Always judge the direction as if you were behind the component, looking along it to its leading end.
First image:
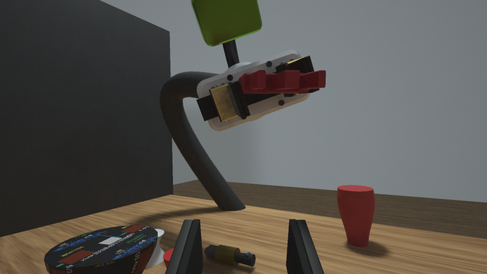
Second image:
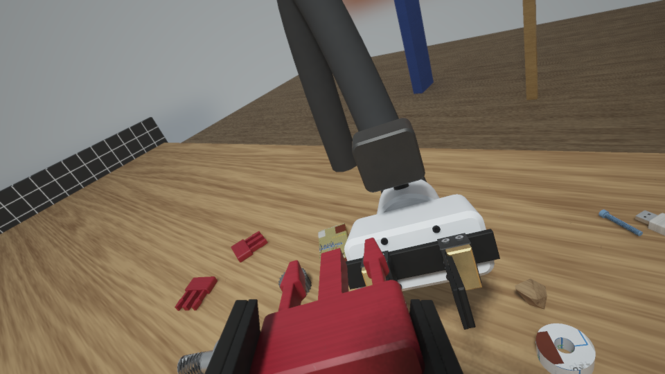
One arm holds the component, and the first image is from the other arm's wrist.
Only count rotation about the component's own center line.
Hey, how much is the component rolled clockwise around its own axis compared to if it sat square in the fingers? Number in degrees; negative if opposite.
-18.7
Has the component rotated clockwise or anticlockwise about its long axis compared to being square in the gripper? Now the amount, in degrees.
anticlockwise, 18.7°
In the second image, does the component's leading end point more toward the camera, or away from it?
away
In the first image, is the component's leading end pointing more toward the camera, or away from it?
toward
